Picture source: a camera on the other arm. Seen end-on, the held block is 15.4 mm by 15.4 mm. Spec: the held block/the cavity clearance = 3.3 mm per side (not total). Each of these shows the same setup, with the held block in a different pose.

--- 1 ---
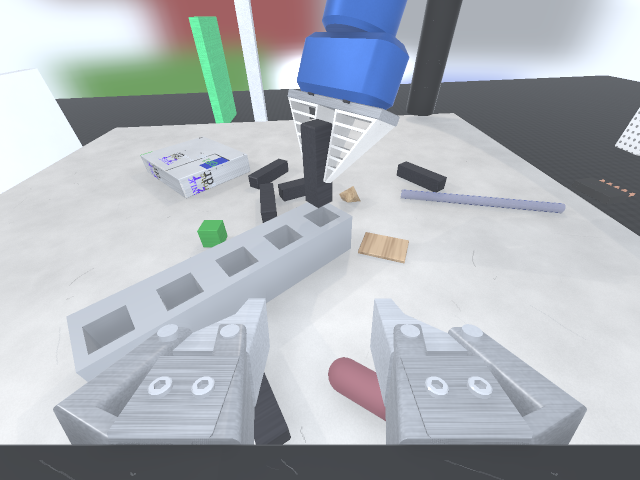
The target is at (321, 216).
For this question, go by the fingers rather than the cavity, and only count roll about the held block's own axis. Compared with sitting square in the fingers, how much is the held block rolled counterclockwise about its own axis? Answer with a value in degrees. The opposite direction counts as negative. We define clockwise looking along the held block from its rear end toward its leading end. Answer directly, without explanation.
0

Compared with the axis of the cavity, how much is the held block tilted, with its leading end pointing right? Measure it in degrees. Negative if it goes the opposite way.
0

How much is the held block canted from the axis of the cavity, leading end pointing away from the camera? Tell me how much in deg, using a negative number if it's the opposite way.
0

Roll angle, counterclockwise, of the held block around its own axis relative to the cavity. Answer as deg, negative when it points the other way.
0

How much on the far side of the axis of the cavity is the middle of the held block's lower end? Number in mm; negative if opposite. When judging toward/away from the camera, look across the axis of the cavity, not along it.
+1.6

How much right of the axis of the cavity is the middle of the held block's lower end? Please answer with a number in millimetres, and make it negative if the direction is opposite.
-1.4
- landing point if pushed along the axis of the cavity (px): (319, 215)

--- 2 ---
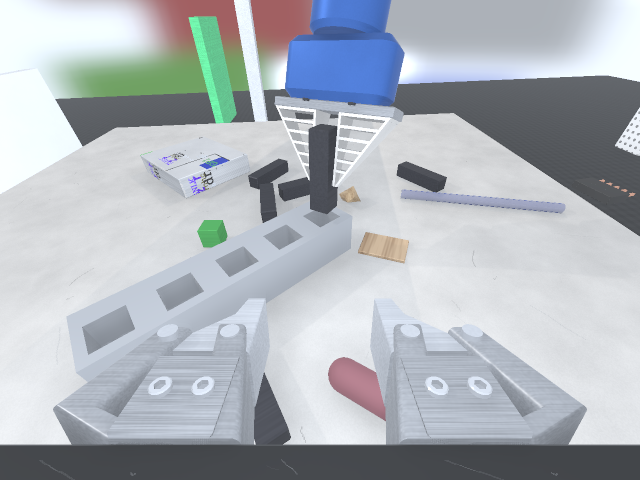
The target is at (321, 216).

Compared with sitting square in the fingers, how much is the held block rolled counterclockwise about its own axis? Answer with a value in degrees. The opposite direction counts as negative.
0

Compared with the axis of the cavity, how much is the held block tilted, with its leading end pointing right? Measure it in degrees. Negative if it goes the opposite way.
-2

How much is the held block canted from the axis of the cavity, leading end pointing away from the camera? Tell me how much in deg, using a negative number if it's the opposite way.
-3

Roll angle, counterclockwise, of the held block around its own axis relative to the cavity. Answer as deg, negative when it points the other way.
+18

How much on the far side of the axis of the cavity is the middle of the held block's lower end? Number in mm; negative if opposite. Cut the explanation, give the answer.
-5.9

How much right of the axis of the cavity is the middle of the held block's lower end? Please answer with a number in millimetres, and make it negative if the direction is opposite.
+2.0
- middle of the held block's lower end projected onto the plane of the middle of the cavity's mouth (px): (324, 220)

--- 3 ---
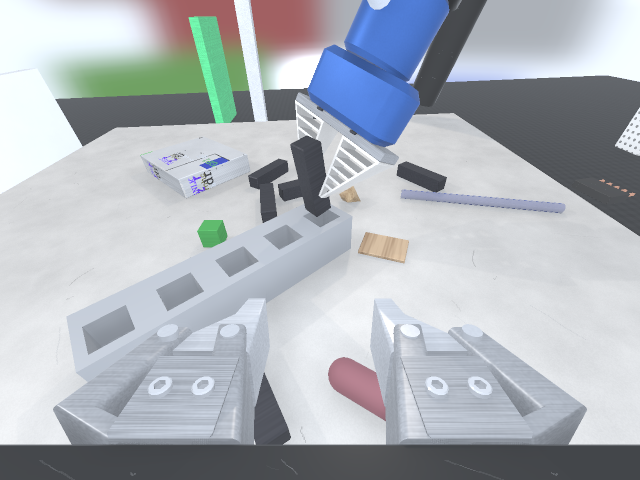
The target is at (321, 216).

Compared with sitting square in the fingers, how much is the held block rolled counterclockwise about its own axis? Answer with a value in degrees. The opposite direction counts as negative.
+3

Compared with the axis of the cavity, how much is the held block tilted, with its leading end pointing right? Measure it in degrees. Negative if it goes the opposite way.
+7

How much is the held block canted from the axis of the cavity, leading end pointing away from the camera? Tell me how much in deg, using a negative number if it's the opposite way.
+8

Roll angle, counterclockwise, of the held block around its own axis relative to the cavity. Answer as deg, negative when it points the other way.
-2

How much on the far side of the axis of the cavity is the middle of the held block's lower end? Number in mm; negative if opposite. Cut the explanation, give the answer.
+6.7

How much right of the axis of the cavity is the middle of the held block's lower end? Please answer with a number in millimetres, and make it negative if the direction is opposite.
-2.4
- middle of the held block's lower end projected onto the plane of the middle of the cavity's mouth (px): (318, 211)

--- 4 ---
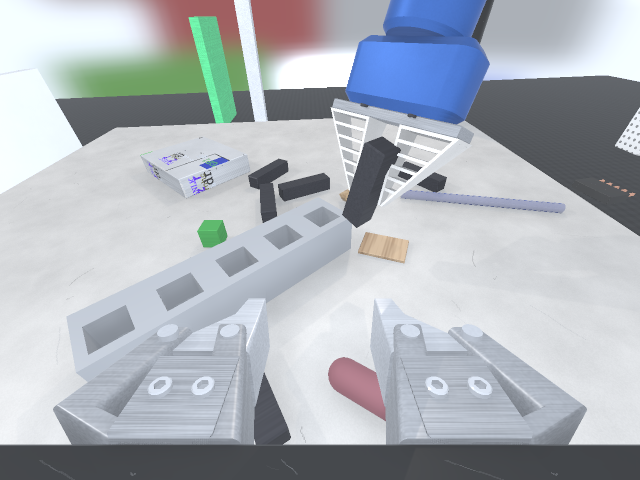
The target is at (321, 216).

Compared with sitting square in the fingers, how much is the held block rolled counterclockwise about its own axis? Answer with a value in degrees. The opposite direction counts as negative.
0

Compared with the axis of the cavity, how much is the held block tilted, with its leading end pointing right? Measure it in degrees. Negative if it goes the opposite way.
-11

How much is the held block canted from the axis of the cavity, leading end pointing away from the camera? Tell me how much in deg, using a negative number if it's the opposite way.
+11

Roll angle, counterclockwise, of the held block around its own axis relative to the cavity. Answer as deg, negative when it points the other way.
0

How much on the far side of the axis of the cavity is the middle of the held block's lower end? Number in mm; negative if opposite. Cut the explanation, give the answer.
-20.1

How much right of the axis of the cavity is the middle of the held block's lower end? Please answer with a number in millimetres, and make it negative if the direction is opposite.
+27.2
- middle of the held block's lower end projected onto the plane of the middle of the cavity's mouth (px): (355, 231)

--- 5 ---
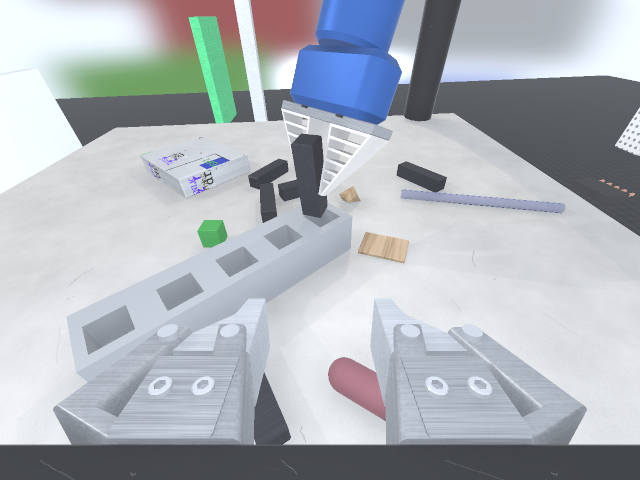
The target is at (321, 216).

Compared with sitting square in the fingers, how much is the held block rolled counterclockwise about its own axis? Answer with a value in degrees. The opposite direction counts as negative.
+26

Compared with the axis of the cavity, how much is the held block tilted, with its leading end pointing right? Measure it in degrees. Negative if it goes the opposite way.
+3

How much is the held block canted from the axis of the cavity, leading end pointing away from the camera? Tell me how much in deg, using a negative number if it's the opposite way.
+6

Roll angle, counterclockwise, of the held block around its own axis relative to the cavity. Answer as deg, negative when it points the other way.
+26

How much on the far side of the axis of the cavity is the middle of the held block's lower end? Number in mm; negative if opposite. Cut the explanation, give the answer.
-2.4

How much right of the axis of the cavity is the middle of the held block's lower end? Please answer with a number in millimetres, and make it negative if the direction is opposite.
-4.7
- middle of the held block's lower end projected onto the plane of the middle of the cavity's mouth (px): (315, 218)

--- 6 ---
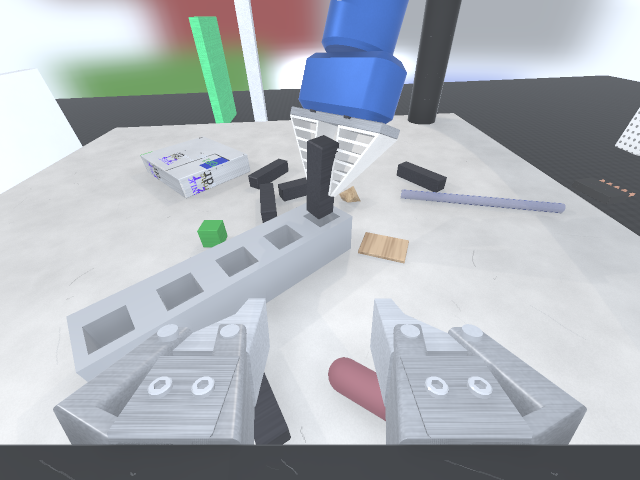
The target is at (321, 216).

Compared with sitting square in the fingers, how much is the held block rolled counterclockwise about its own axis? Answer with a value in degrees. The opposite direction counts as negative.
0

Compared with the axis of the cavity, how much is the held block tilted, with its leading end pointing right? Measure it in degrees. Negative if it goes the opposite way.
-4

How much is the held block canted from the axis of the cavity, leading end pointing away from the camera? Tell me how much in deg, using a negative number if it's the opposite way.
+6

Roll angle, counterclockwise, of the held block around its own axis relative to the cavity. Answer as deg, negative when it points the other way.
0

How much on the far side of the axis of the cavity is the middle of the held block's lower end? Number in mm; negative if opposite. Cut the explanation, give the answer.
+1.5

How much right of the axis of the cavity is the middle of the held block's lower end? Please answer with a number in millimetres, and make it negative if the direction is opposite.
-1.4
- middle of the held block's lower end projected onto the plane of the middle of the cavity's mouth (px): (319, 215)
